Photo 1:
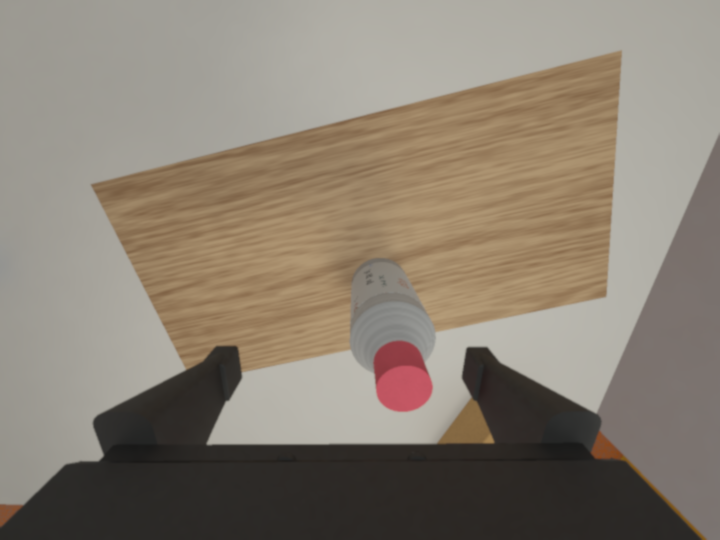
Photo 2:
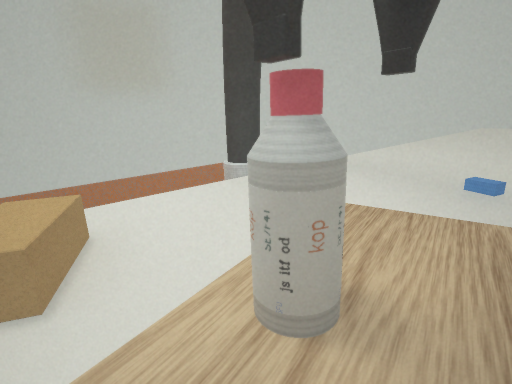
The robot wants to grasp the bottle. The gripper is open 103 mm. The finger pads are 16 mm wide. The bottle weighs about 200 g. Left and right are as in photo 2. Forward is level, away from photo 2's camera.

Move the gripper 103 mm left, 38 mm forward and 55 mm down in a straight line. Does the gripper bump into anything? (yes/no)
no
